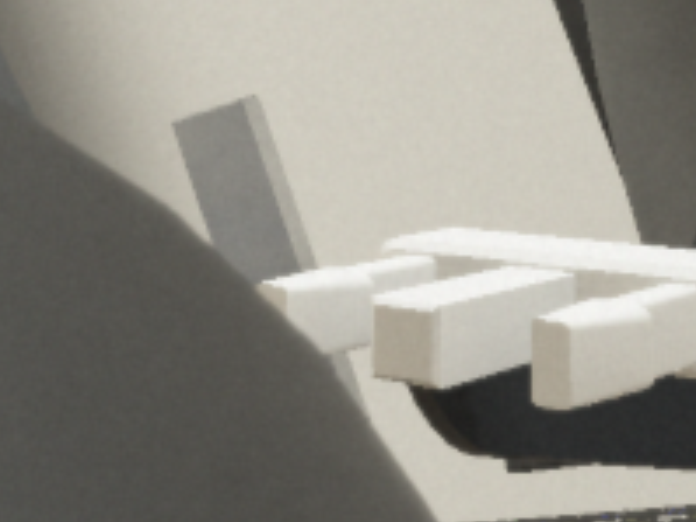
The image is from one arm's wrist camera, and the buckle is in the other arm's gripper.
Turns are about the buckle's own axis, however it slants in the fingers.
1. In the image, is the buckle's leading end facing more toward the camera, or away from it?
Toward
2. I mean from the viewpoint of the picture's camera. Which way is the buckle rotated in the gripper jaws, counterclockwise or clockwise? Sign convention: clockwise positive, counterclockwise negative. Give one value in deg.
18
